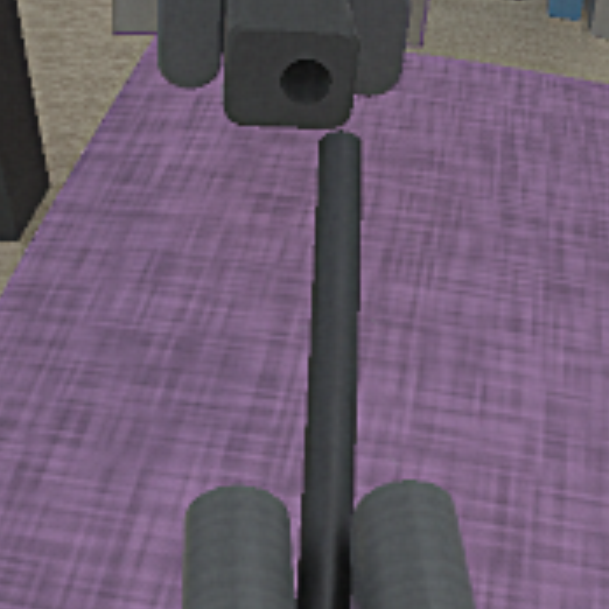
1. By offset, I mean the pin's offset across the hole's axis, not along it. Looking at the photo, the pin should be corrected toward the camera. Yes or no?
Yes

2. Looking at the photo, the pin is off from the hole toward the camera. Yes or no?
No

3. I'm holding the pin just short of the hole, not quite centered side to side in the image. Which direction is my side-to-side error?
Rightward.

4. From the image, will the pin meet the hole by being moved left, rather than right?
Yes

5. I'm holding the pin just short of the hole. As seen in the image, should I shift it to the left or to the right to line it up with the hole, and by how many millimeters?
To the left, 3.3 mm

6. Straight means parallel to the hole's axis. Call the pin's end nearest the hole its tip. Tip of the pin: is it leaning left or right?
Right.

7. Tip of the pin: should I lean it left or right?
Left.

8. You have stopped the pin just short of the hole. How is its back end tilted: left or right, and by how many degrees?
Left, 8°

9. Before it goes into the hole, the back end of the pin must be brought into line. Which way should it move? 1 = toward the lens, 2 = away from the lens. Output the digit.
1
